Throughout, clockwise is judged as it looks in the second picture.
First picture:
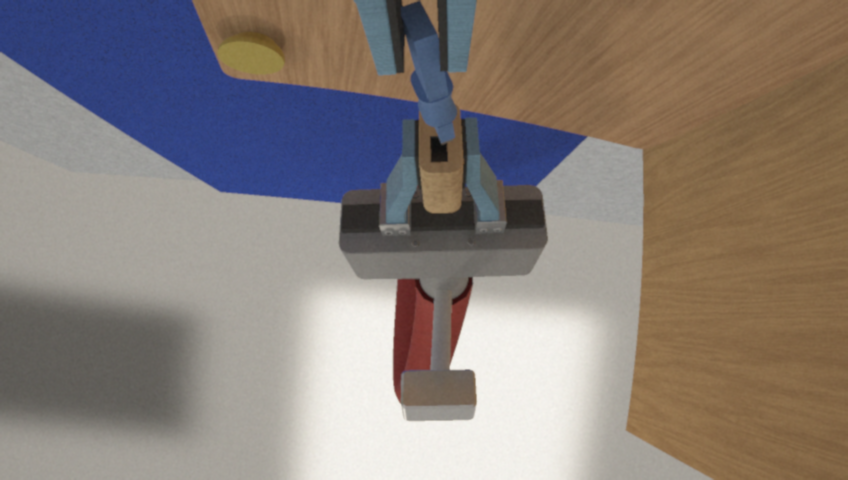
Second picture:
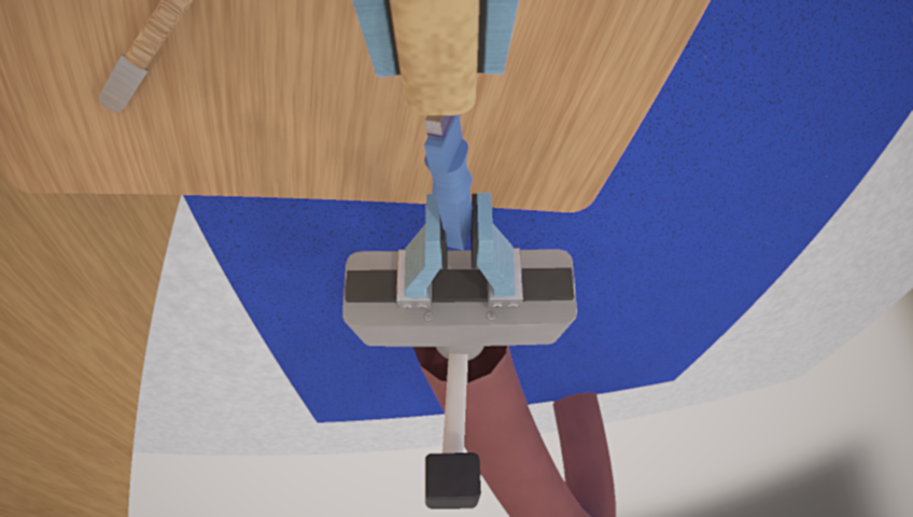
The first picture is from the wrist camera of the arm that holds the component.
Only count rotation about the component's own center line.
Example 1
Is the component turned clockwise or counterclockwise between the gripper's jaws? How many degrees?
19.0° clockwise
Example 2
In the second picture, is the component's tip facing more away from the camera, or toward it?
Toward
